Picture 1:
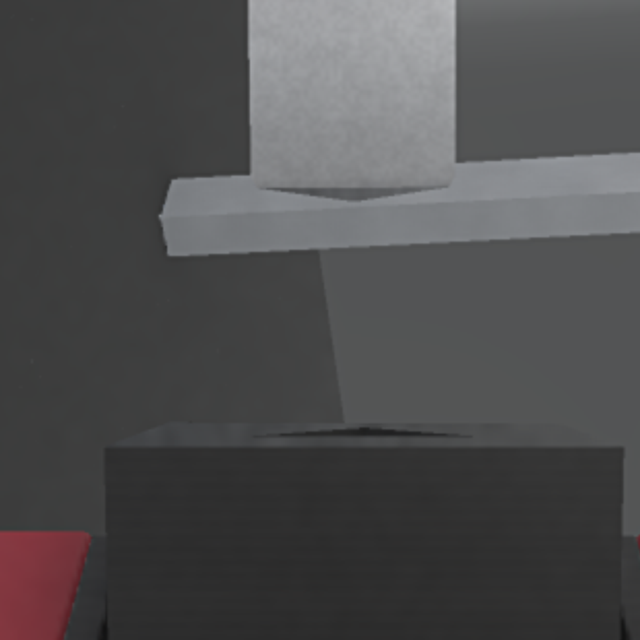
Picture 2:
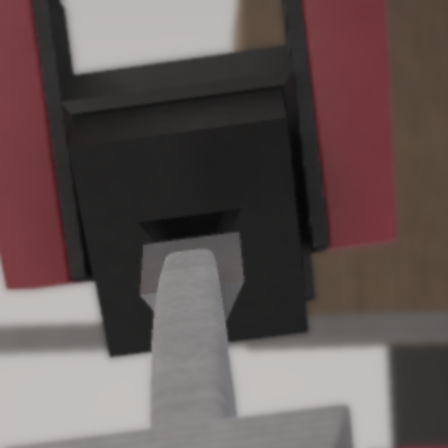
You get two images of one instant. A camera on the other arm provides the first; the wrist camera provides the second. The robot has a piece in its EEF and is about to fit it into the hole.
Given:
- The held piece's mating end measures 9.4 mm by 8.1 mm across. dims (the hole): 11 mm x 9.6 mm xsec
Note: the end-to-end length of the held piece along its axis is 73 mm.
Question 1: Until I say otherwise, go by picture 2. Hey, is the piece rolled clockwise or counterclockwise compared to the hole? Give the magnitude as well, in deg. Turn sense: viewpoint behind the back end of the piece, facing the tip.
0°
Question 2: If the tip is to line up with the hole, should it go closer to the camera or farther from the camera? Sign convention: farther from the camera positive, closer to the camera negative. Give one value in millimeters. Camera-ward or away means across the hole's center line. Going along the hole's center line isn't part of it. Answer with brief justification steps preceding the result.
Picture 2: tip at [195, 262], hole at [193, 243]
Picture 1: tip at [353, 192], hole at [364, 433]
Let g be the gap along the axis, d the offset away from picture 2's camera, and s the offset to the right in picture 2
s ≈ 0.2 mm
In picture 2 it looks 1.9 mm out along the axis: 0.37 g + 0.93 d = 1.9
In picture 1 it looks 11.5 mm out along the axis: 1.0 g + 0.05 d + 0.01 s = 11.5
Solving: g = 11.6 mm, d = -2.6 mm
Answer: 2.6
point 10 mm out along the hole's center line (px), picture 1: [364, 230]
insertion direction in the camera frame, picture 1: [0.00, 0.99, 0.14]
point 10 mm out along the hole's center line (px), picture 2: [193, 280]
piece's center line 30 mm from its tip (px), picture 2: [197, 405]
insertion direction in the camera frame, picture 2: [-0.01, -0.52, 0.85]
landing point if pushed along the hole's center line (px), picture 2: [195, 220]
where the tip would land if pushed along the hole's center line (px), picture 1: [353, 435]
